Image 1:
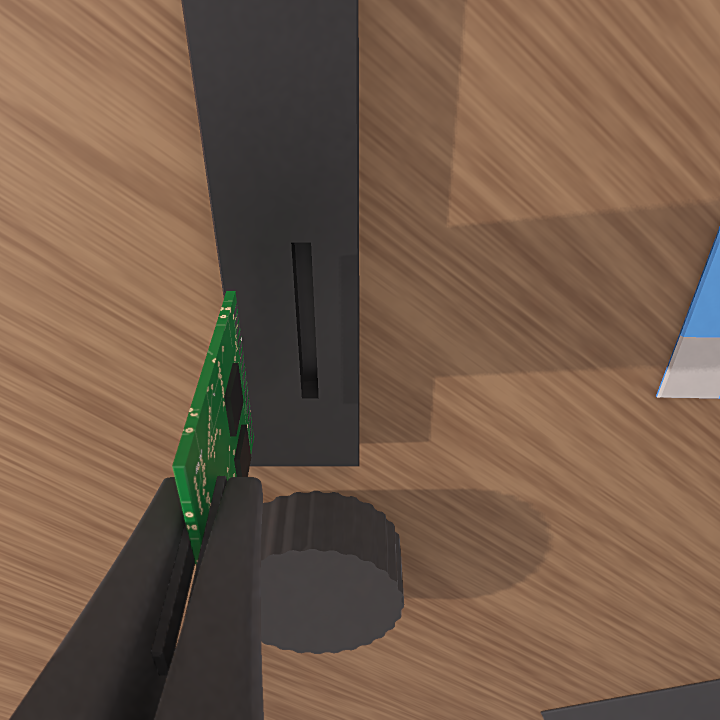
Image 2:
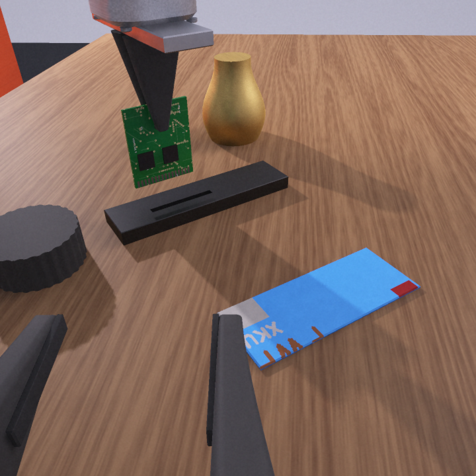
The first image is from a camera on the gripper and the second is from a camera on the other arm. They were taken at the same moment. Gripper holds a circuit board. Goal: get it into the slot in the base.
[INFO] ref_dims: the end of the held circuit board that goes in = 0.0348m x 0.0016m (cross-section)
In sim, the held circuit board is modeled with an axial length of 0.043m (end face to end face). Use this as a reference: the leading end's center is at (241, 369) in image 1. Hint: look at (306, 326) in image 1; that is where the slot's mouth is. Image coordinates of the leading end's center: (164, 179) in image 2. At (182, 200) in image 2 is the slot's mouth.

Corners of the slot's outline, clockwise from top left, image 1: (291, 242), (311, 242), (318, 398), (301, 398)
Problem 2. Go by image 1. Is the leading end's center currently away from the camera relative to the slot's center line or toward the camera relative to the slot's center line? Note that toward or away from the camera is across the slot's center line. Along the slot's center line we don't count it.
Away
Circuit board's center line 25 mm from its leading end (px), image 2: (159, 137)
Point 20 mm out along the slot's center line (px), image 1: (298, 389)
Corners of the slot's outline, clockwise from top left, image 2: (149, 209), (209, 189), (212, 192), (152, 212)
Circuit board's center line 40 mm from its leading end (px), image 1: (202, 537)
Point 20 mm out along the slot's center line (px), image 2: (178, 168)
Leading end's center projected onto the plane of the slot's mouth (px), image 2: (166, 193)
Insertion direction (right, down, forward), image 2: [0.02, 0.81, 0.59]
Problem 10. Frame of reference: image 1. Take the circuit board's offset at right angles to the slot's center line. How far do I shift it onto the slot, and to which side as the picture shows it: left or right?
10.9 mm to the right
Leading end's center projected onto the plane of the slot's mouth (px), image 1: (247, 342)
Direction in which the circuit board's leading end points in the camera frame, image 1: [0.00, -0.60, 0.80]
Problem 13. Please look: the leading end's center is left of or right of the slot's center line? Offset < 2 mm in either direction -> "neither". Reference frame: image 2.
Left
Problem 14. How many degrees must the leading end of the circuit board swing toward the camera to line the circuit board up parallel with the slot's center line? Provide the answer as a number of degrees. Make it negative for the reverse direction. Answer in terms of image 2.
0.0
